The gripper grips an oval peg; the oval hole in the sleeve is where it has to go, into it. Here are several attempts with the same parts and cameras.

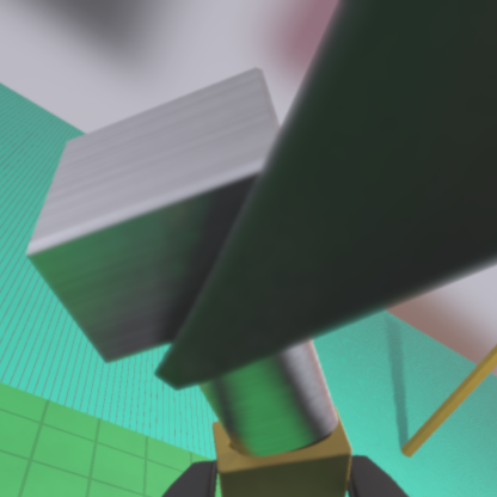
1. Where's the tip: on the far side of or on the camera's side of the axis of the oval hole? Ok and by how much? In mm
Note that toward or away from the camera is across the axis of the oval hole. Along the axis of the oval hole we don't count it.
4.1 mm to the camera's side
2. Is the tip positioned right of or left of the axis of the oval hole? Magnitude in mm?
2.0 mm right
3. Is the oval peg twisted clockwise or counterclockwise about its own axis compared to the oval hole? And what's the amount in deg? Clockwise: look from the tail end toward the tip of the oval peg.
5° clockwise
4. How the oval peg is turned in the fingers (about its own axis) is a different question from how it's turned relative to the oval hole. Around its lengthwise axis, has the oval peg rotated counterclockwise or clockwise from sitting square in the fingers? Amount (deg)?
18° counterclockwise

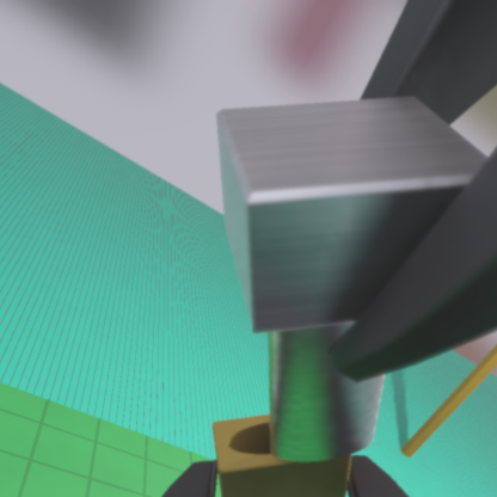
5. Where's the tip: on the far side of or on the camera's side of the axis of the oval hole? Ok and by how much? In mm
3.6 mm to the camera's side
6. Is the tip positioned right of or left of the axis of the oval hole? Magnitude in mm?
11.7 mm right
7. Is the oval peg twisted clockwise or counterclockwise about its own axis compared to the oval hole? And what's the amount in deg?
0°
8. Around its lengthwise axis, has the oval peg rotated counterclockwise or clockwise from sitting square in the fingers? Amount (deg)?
5° counterclockwise

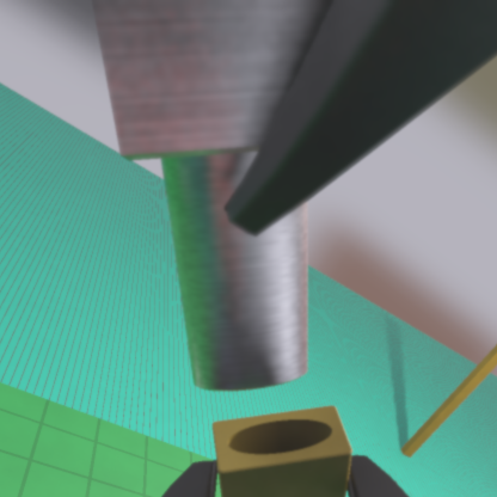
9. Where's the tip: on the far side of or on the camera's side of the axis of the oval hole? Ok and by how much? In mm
0.7 mm to the camera's side
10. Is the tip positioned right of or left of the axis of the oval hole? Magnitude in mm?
7.3 mm left
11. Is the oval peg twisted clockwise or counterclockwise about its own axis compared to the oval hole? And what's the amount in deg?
0°
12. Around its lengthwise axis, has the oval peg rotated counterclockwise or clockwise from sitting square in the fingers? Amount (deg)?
0°

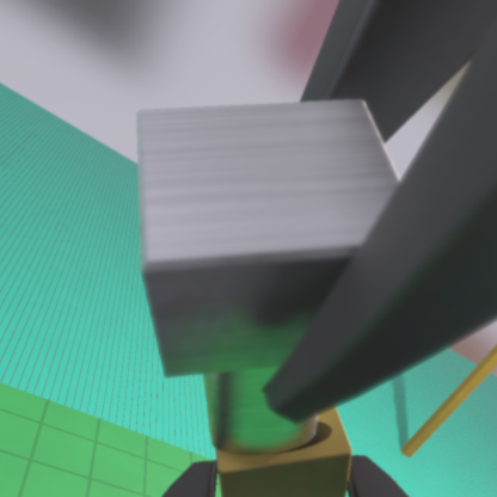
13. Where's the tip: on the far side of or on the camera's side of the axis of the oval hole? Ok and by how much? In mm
2.0 mm to the camera's side
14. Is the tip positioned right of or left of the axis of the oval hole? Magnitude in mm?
4.7 mm left
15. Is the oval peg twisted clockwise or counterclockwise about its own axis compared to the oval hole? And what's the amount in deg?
2° clockwise
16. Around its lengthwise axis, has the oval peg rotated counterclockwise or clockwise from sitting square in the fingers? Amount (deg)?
0°

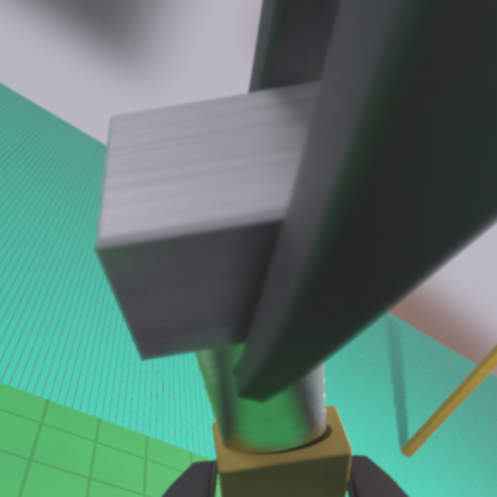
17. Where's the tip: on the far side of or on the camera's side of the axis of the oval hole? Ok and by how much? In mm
1.8 mm to the camera's side
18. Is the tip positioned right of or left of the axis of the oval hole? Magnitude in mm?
1.7 mm left
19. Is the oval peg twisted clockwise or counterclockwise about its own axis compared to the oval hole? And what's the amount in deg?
4° clockwise
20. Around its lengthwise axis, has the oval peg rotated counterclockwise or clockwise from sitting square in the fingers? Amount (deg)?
1° counterclockwise

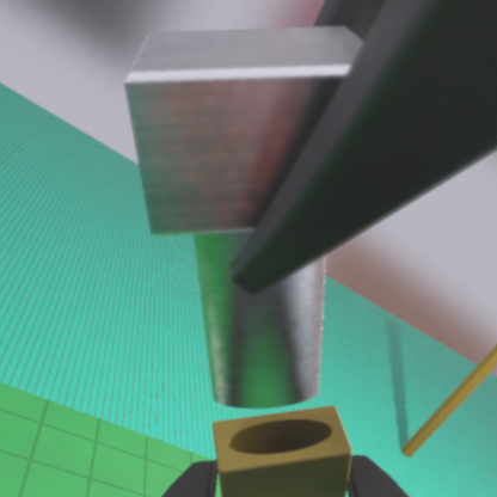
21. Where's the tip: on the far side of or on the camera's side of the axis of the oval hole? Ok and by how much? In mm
4.4 mm to the far side
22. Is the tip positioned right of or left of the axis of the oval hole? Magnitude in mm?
3.7 mm left
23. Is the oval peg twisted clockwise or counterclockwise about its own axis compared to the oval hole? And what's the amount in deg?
5° clockwise
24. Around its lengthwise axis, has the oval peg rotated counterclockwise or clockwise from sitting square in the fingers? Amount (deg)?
6° counterclockwise

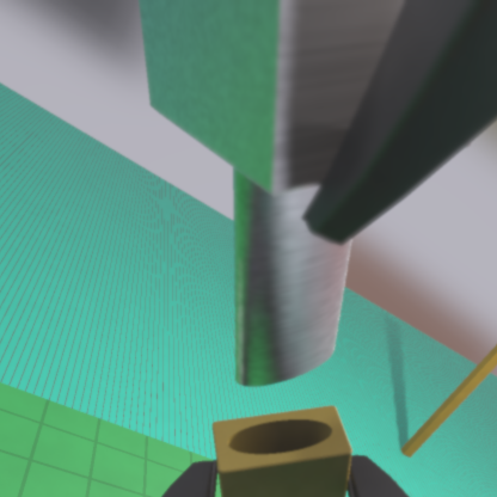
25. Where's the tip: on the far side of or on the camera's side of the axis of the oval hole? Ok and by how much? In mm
1.6 mm to the far side
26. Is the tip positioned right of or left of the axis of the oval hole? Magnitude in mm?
1.5 mm right
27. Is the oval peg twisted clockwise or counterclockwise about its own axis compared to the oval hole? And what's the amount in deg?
23° counterclockwise
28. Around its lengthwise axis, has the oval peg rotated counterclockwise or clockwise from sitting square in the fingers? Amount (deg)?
23° counterclockwise
